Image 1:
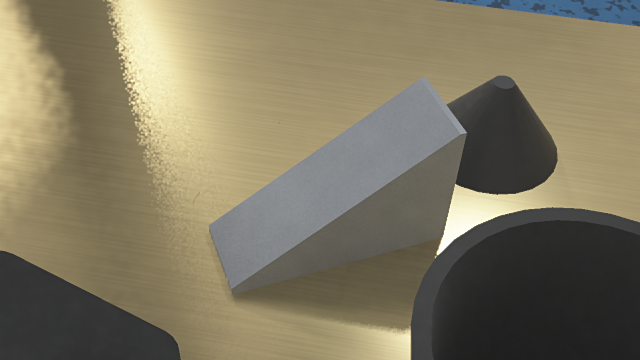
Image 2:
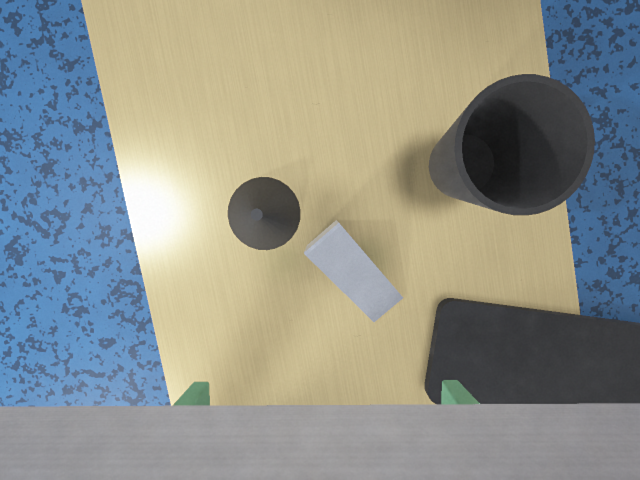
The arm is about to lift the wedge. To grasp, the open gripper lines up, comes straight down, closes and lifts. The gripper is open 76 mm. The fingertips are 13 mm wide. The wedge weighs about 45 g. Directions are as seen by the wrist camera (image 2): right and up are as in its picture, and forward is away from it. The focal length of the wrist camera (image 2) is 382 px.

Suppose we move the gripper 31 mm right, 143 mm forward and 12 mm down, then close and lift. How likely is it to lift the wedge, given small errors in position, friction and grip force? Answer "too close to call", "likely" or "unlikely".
unlikely

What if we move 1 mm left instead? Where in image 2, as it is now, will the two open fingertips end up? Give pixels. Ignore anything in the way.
(208, 400) and (439, 399)

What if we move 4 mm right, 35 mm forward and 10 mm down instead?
(242, 389) and (423, 388)

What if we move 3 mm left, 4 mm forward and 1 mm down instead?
(203, 396) and (427, 395)

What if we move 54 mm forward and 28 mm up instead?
(243, 292) and (404, 290)

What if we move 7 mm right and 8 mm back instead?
(223, 411) and (471, 410)

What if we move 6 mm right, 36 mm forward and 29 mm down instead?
(249, 431) and (429, 430)

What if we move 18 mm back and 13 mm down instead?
(191, 473) and (461, 472)
